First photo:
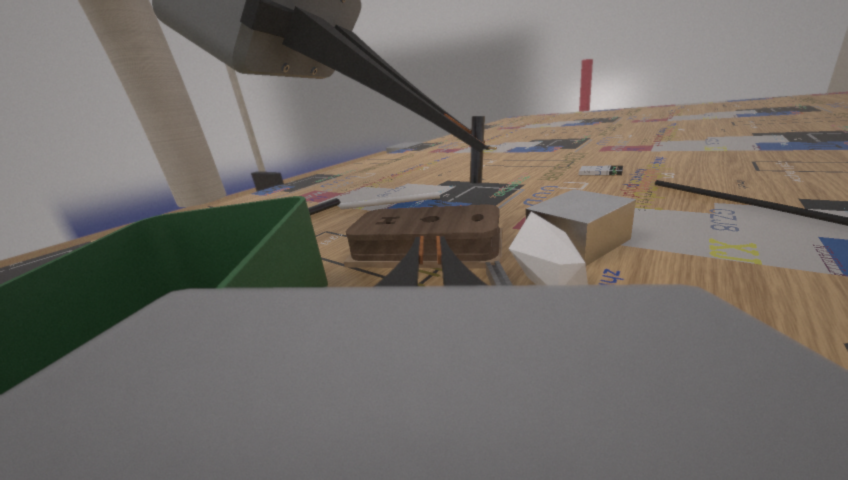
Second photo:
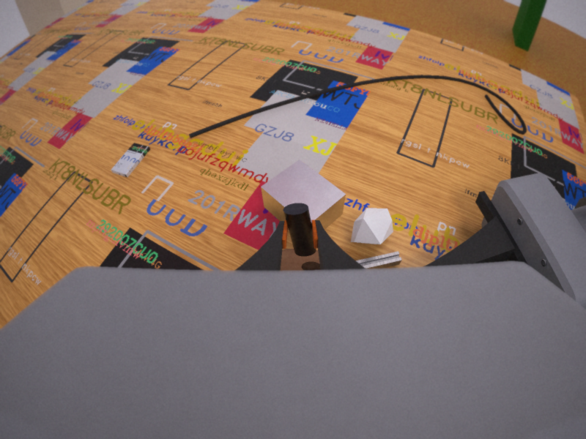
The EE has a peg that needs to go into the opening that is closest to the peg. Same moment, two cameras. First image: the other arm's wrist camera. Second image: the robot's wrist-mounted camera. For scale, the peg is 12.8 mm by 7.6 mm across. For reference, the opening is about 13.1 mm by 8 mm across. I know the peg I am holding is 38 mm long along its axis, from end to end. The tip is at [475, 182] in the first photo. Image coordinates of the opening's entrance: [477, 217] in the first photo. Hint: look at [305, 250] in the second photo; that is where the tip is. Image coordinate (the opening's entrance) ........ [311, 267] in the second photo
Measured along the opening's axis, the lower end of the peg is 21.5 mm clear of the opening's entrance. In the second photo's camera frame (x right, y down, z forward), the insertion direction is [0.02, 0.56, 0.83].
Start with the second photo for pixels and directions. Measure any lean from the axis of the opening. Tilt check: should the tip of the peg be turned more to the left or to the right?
left

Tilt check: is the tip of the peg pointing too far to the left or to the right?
right

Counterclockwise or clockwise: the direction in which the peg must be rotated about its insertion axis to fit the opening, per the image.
clockwise

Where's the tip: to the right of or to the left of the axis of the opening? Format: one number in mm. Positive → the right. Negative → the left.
-4.2

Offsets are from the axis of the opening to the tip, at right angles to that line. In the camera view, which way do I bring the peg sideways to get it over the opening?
To the right

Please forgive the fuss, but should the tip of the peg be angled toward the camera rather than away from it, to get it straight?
No

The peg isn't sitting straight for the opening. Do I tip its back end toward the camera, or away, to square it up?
Toward

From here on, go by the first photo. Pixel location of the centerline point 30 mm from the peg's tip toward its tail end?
[477, 130]

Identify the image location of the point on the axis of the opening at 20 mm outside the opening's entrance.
[475, 186]

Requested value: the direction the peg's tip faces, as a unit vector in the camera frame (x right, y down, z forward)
[0.01, 0.96, 0.27]

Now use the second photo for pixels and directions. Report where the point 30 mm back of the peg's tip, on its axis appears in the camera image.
[298, 218]

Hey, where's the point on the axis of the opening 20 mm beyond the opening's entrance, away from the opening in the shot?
[312, 252]

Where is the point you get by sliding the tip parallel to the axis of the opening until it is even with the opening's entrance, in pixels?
[305, 266]

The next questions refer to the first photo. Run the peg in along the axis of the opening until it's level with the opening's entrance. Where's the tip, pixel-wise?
[477, 215]
